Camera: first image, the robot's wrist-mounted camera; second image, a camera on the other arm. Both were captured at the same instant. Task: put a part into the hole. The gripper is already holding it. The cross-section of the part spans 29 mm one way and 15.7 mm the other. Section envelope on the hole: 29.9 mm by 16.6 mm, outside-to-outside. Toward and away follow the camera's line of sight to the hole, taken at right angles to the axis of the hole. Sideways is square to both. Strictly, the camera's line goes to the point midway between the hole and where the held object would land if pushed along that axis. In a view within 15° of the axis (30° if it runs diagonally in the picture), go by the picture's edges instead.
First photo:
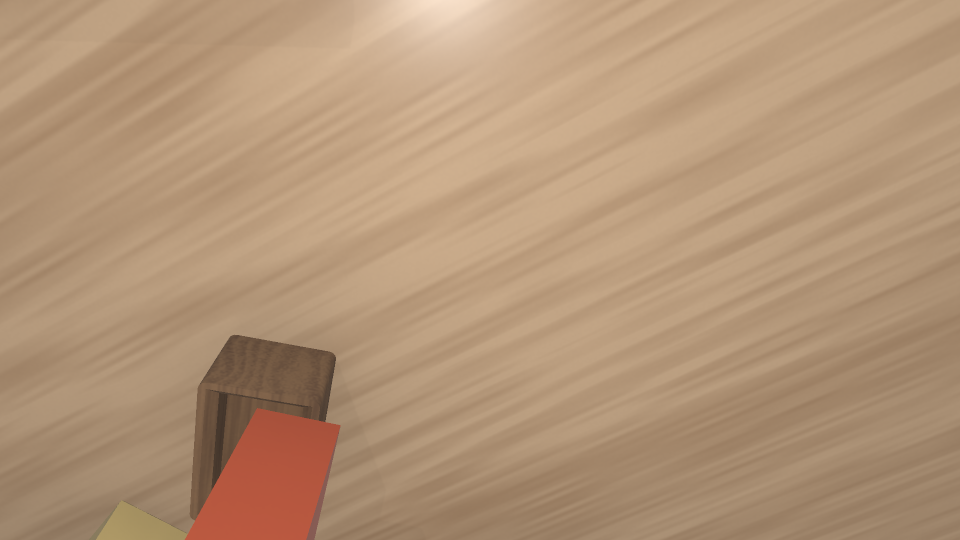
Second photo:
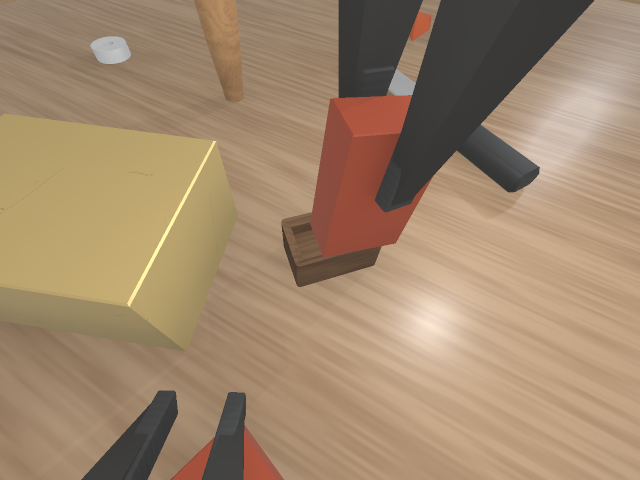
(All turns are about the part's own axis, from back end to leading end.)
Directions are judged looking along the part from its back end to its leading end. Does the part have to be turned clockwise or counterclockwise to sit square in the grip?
Counterclockwise
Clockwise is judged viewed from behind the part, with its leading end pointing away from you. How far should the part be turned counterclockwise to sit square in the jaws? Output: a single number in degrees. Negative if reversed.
11
